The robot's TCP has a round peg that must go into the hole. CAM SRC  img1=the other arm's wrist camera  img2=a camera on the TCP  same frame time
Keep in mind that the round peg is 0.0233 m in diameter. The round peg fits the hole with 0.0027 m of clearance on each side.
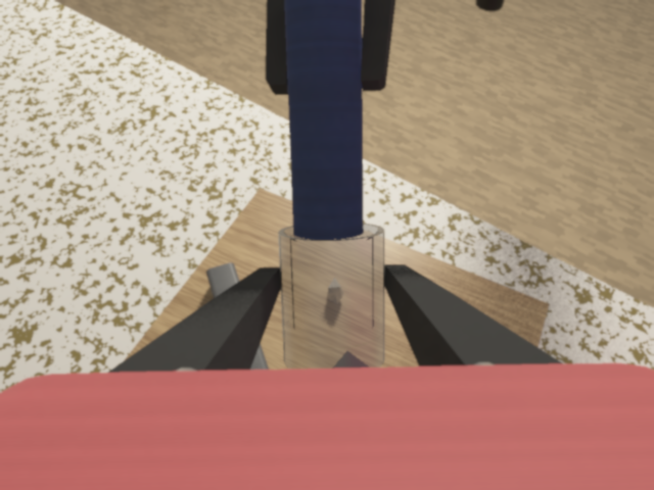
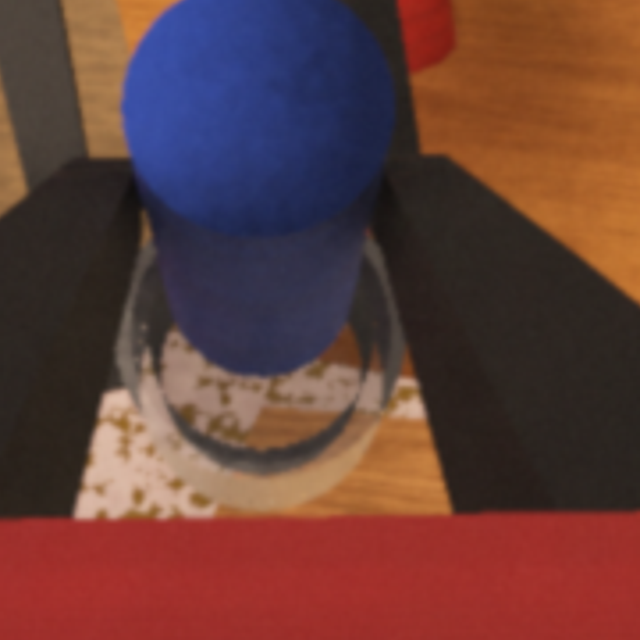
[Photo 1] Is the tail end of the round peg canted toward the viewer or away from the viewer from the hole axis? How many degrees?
0.0 degrees
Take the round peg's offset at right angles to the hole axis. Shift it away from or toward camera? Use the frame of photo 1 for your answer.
Away
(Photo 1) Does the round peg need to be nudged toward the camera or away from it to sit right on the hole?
Away from it
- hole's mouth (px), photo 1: (331, 230)
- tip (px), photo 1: (328, 232)
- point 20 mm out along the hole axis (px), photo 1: (330, 171)
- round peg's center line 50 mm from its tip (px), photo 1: (324, 74)
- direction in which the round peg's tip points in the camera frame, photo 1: [0.02, 0.98, 0.21]
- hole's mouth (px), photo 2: (260, 328)
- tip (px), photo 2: (260, 284)
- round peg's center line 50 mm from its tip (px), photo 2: (259, 180)
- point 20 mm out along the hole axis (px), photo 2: (260, 296)
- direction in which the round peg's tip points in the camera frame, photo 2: [0.01, 0.33, 0.94]
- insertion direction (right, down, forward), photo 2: [0.01, 0.33, 0.94]
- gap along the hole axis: 0.01 cm
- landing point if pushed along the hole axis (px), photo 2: (260, 284)
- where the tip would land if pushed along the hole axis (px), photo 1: (328, 233)
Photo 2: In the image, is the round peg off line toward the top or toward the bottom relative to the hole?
Toward the top
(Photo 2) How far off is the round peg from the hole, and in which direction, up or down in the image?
5.5 mm up
